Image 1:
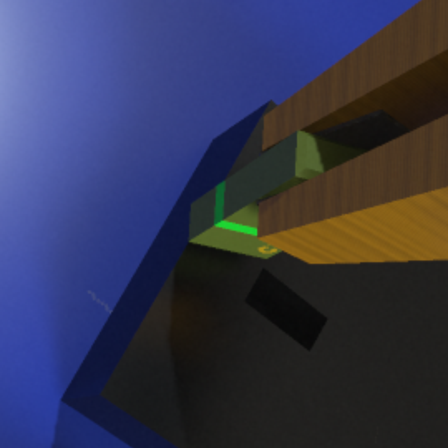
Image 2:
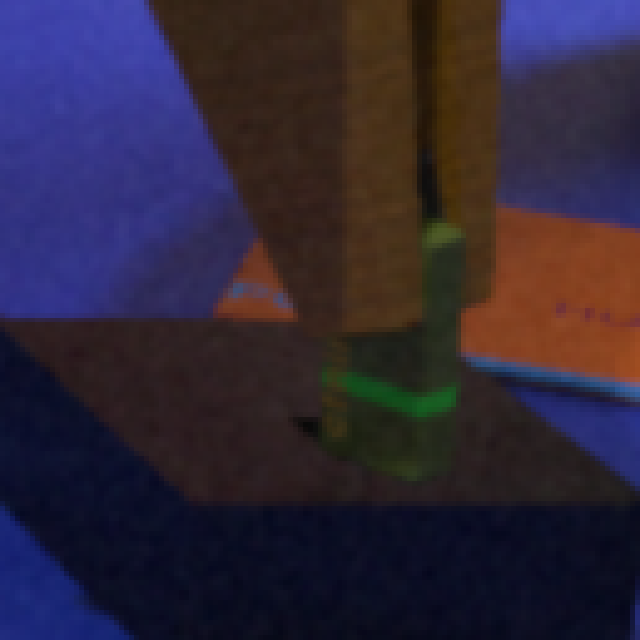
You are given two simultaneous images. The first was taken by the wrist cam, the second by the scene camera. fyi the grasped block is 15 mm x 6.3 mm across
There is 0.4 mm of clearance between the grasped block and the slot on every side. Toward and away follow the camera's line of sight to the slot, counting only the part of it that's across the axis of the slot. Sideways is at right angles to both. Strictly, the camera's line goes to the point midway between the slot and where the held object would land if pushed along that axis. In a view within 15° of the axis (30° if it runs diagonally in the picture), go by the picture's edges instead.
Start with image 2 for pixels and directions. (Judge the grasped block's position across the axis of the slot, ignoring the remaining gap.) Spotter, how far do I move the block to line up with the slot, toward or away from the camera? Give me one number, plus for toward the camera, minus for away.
-17.1 mm
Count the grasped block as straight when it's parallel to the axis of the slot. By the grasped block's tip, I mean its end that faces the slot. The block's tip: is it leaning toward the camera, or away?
away
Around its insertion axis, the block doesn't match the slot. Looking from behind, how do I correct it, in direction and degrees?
Clockwise by 25°
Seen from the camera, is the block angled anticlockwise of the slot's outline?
Yes
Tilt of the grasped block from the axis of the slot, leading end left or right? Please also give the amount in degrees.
right, 5 degrees
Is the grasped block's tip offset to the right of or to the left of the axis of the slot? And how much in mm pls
right, 5.8 mm
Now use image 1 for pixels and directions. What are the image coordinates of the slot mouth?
(286, 310)
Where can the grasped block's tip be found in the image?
(226, 233)
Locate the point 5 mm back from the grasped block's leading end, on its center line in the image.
(242, 224)
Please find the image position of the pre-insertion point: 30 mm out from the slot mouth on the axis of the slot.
(401, 281)
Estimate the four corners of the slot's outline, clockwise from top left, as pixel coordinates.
(263, 267), (328, 318), (309, 351), (244, 301)
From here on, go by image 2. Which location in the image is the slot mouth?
(339, 439)
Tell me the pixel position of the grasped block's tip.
(385, 466)
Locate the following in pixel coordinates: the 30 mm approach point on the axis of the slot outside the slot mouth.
(376, 201)
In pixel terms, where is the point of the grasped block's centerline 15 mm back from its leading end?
(392, 346)
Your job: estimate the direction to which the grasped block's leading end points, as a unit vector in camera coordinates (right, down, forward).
[-0.01, 0.94, 0.34]
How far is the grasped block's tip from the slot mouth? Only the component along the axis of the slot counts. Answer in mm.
3.0 mm
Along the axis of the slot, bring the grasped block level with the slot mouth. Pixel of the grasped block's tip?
(381, 490)
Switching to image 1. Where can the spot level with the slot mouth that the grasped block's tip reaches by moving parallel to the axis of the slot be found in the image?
(217, 237)
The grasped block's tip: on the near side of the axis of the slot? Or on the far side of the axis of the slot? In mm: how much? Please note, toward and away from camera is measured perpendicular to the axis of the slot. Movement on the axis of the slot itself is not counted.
near side, 9.2 mm
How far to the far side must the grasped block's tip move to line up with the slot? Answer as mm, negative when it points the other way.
9.2
